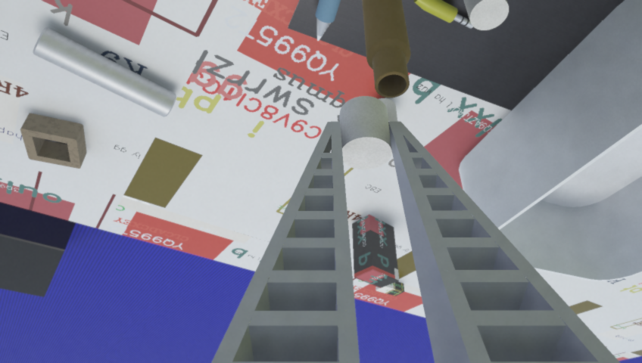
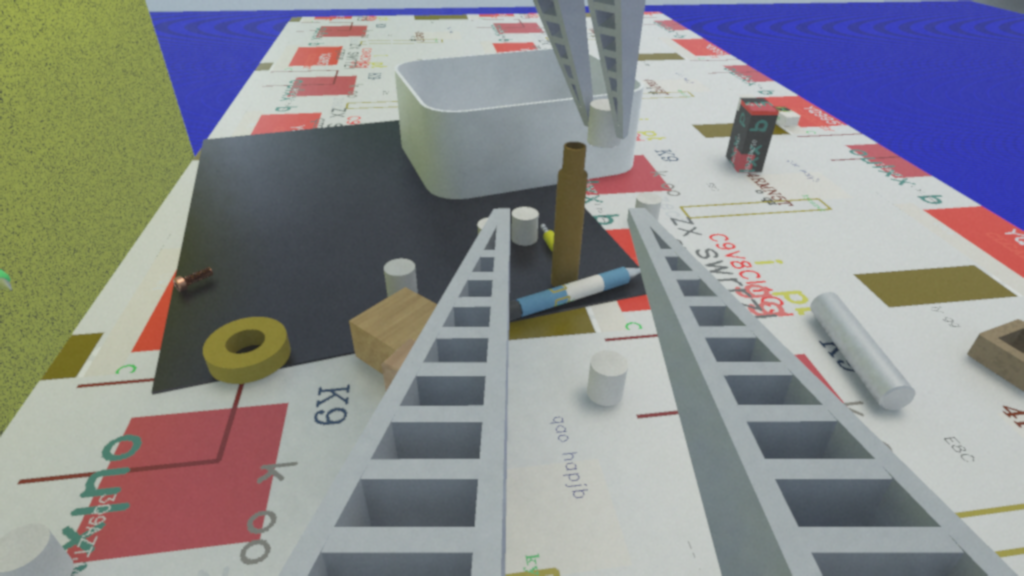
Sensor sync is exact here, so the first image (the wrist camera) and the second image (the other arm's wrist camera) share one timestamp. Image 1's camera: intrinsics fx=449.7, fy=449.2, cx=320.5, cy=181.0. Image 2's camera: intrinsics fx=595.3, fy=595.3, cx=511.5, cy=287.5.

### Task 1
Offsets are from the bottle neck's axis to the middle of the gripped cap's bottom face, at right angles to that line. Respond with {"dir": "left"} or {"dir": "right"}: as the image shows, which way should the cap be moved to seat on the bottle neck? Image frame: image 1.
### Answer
{"dir": "right"}
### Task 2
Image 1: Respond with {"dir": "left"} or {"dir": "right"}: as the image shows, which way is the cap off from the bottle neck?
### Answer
{"dir": "left"}
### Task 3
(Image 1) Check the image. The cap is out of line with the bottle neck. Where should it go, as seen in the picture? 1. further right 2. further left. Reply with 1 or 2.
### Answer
1
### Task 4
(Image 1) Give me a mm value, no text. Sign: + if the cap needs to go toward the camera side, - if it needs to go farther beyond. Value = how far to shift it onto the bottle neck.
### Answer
10.4
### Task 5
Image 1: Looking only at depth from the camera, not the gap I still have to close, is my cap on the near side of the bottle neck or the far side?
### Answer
It's on the far side.
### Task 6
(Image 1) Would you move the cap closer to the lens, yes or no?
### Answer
Yes
